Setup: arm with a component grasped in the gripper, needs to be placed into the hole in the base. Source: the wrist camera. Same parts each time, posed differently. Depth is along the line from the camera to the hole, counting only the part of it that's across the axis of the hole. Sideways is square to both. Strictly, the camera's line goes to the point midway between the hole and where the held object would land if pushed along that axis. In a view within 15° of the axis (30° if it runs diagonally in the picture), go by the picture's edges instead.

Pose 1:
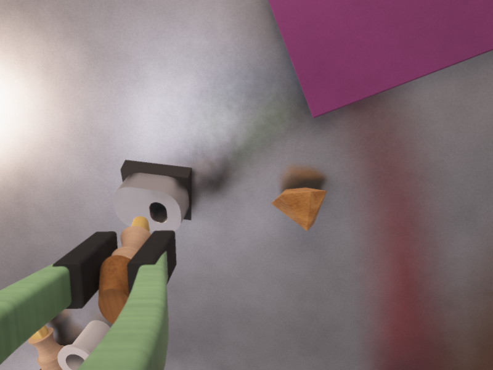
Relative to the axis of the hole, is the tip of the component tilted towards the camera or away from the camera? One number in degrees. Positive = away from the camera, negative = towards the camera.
6
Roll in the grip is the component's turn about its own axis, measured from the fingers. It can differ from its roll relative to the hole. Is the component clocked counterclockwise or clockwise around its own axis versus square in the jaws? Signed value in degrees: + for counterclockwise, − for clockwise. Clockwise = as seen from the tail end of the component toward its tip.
0
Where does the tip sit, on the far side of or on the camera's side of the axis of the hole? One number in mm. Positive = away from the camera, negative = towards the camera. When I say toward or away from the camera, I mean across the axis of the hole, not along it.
-1.4
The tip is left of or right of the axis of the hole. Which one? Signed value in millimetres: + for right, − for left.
-3.9
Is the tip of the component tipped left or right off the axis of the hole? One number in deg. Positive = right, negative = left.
-10
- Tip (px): (141, 225)
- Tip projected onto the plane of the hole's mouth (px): (152, 207)

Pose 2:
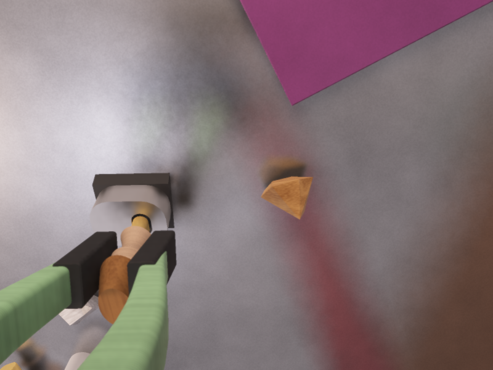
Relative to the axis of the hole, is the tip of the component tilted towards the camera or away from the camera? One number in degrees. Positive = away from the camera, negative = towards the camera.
0
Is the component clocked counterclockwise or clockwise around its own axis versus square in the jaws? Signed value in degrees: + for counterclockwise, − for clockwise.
0
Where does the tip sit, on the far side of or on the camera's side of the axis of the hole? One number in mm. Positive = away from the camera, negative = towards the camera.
0.0
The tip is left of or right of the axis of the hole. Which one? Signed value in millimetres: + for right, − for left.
0.0
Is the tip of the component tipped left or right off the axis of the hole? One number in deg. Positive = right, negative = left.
0
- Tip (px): (141, 225)
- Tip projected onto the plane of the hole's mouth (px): (141, 224)

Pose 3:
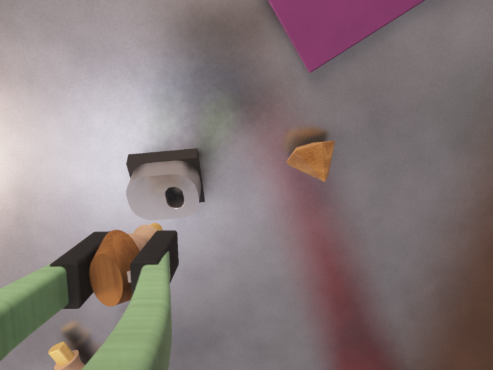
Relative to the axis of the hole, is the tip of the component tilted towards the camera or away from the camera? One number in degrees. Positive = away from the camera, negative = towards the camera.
15
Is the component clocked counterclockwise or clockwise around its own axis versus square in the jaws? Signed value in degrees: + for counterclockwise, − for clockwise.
3
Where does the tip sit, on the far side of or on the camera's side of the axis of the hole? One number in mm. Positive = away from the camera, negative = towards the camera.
10.9
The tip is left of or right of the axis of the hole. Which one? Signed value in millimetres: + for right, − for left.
-4.5
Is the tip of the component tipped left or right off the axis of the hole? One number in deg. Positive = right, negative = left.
16
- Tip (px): (156, 233)
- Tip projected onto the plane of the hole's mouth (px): (161, 212)

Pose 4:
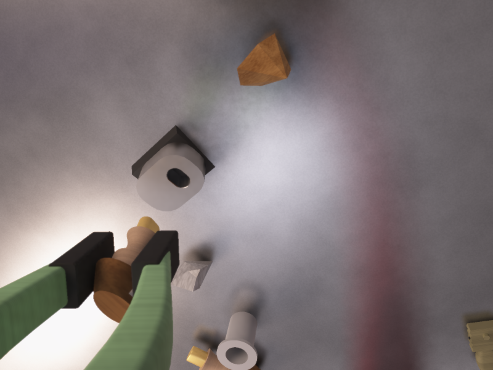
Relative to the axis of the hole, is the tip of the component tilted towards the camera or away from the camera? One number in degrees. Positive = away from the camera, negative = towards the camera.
-2
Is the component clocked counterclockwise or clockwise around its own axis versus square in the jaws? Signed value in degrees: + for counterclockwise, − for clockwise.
30
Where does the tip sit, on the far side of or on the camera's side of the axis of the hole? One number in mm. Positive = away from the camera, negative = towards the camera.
12.8
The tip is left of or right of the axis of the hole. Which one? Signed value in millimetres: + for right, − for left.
-8.0
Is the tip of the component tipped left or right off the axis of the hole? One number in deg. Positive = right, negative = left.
4
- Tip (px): (149, 224)
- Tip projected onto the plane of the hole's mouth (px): (158, 194)

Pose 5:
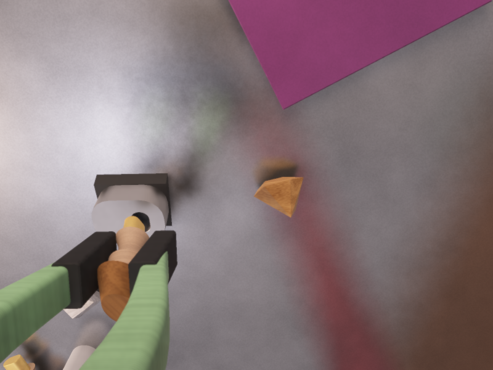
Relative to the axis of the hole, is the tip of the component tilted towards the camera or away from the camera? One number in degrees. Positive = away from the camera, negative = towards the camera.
0
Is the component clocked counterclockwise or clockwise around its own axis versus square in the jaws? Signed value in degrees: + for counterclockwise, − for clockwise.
23
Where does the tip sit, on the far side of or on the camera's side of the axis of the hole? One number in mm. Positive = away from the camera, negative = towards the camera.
-6.1
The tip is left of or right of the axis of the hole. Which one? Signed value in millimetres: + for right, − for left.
-2.5
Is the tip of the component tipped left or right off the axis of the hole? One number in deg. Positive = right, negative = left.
-7
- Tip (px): (134, 224)
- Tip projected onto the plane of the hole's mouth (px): (138, 212)

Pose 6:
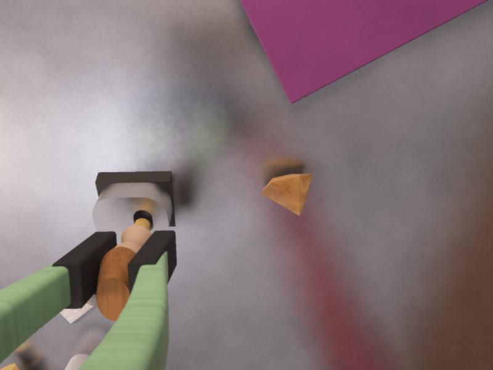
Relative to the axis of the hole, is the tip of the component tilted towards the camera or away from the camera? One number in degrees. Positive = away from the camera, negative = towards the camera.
4
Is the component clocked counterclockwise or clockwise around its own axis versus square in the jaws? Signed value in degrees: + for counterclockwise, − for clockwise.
-9
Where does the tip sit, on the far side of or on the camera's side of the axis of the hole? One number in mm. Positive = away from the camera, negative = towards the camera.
1.5
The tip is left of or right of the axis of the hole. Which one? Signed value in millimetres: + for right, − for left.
0.6
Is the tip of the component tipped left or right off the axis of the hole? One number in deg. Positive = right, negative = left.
2
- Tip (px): (142, 227)
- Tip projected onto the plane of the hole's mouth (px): (143, 224)

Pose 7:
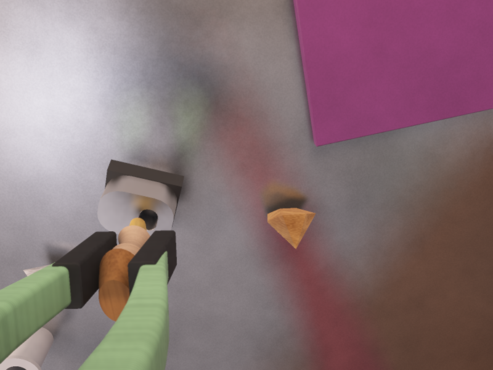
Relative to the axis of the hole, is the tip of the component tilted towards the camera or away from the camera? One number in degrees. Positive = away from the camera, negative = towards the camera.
6
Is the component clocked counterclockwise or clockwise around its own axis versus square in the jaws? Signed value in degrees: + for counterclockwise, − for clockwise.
0
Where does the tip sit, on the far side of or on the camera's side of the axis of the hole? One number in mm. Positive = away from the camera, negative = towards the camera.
1.8
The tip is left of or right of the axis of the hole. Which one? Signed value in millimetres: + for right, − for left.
-3.2
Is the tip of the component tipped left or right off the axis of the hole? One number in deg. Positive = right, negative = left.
-1
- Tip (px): (138, 227)
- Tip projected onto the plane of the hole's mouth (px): (140, 221)

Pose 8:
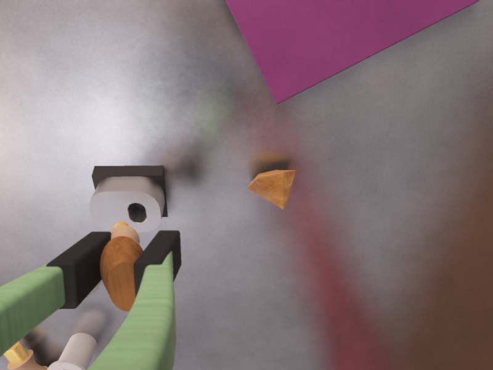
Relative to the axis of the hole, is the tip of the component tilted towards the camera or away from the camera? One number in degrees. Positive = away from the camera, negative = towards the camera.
20
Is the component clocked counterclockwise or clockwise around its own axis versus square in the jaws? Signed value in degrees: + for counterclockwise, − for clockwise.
2
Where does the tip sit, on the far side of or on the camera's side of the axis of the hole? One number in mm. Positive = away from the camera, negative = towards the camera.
-0.6
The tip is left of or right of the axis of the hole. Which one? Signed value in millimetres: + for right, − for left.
-4.0
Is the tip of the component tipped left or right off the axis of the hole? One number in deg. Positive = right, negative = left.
-10
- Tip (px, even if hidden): (122, 231)
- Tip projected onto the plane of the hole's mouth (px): (129, 210)
